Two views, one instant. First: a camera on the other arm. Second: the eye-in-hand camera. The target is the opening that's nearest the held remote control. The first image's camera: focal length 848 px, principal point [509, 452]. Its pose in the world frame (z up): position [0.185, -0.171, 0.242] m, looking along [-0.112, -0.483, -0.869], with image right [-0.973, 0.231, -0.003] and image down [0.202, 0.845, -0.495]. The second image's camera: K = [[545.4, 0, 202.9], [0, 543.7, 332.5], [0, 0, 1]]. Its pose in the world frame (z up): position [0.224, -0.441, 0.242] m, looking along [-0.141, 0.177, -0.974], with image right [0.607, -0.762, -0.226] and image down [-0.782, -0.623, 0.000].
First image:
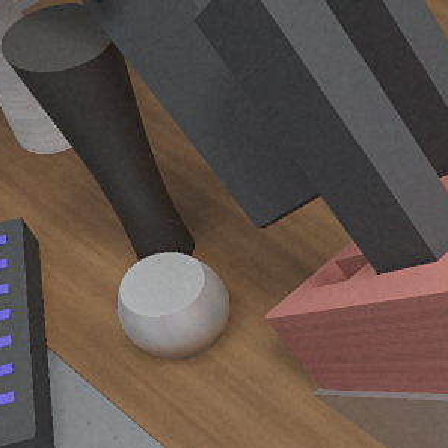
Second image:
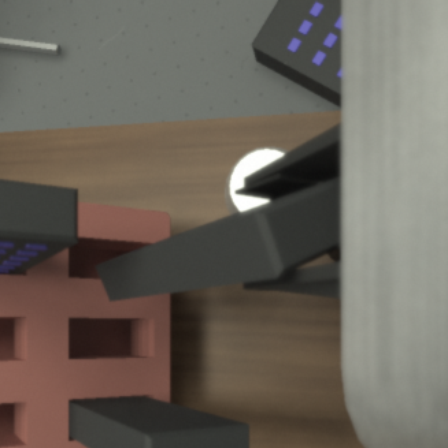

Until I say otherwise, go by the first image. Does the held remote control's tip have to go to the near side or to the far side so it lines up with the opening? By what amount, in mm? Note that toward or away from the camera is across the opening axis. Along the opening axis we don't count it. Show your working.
The first image: leading end at [304, 202], opening at [340, 270]
The second image: leading end at [141, 267], opening at [112, 259]
Let g be the gap along the axis, d the offset away from the first image's camera, and s the offset to the right in the first image
s ≈ 3.5 mm
In the first image it looks 22.3 mm out along the axis: 0.98 g + 0.18 d = 22.3
In the second image it looks 6.2 mm across the axis (down is positive): 0.72 d + 0.69 s = 6.2
Solving: g = 21.8 mm, d = 5.3 mm
=> 5.3 mm to the near side
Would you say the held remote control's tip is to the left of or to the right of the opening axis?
Right
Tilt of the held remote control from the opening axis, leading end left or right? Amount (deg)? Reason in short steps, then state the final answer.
Leading end at [304, 202]
50 mm back along its center line: [191, 48]
If it were straight, that would be at [190, 48]
The difference has a component of 0.8 px right
At about 3.59 px/mm, that's 0.8 / 3.59 = 0.2 mm
Its rear end leans asin(0.2 / 50) = 0° that way
=> 0°
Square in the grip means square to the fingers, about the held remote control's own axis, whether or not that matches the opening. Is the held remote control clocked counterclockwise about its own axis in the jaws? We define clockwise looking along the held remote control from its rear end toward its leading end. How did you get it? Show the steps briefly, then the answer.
Across its leading end, its midline runs from [273, 220] to [337, 183]
Square in the fingers, that would run from [285, 210] to [324, 194]
So it's rolled about 24° counterclockwise
=> Yes
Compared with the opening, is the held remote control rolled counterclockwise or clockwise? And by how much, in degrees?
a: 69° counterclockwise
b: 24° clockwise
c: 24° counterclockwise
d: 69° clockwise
c
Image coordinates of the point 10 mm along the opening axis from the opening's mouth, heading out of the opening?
[320, 243]
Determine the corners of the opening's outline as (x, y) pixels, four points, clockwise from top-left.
[300, 290], [334, 261], [384, 248], [347, 280]
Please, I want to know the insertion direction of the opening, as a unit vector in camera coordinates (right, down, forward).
[0.52, 0.73, 0.45]
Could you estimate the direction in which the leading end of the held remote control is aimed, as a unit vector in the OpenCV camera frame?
[0.52, 0.73, 0.45]
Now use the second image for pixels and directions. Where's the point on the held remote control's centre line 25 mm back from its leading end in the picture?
[170, 260]
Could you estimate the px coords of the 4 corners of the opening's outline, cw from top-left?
[68, 235], [153, 243], [153, 281], [68, 277]
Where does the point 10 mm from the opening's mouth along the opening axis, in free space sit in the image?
[121, 256]
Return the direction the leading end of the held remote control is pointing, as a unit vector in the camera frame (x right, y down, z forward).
[-0.48, 0.00, 0.88]
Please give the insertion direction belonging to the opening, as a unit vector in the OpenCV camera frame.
[-0.48, 0.00, 0.88]
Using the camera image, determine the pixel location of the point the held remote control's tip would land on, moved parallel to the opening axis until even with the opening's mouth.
[120, 273]
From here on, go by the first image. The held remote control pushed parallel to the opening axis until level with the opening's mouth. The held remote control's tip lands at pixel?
[347, 261]
